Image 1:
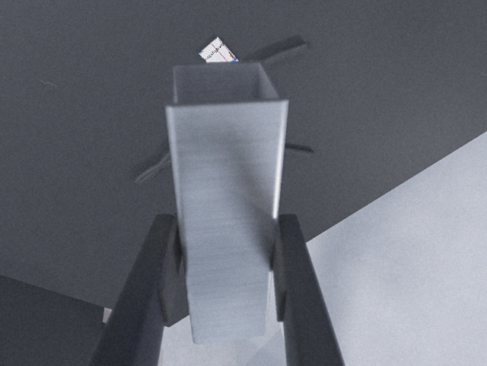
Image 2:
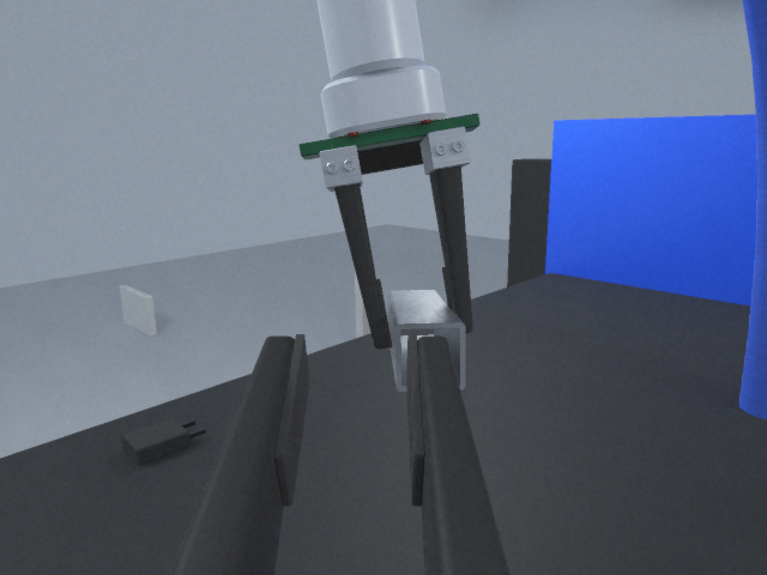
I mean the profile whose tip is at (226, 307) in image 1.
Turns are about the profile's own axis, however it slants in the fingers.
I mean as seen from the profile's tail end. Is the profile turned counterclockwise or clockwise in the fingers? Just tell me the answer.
Counterclockwise
